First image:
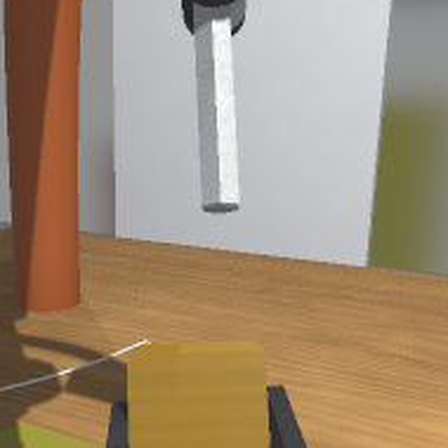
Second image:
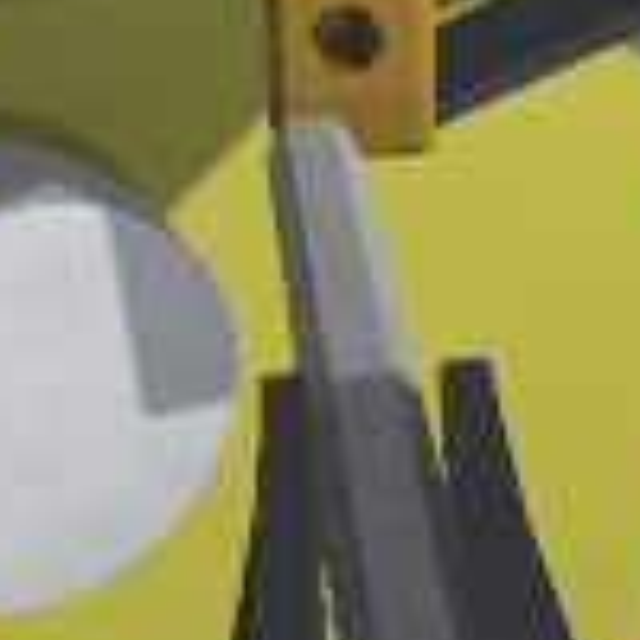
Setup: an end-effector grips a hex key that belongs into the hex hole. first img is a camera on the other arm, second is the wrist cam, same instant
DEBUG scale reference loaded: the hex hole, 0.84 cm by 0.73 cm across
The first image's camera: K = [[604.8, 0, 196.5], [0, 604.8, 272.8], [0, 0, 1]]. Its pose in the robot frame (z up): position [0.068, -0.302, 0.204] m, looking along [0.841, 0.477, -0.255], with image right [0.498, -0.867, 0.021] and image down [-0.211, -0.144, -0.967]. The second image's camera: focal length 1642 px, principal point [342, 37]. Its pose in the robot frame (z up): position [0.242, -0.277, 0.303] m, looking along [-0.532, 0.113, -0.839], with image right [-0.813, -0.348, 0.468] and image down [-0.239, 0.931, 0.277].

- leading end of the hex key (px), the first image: [220, 209]
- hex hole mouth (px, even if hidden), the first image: [218, 345]
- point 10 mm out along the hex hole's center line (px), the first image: [216, 287]
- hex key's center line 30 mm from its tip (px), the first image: [213, 56]
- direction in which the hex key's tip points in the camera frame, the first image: [0.04, 0.99, -0.12]
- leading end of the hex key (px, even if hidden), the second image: [311, 151]
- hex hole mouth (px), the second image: [344, 41]
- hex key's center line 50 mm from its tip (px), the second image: [393, 560]
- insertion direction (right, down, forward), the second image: [-0.04, -0.41, 0.91]
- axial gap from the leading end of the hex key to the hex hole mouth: 25 mm
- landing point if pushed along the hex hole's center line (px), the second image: [305, 29]
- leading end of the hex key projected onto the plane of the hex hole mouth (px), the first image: [227, 346]
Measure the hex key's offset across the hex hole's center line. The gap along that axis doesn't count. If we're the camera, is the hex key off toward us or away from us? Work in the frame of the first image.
away from us
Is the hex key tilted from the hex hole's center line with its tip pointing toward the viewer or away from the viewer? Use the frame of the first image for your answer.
away
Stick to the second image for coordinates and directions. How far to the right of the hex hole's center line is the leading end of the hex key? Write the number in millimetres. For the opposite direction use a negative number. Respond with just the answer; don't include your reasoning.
-4
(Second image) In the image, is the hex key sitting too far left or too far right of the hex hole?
Left
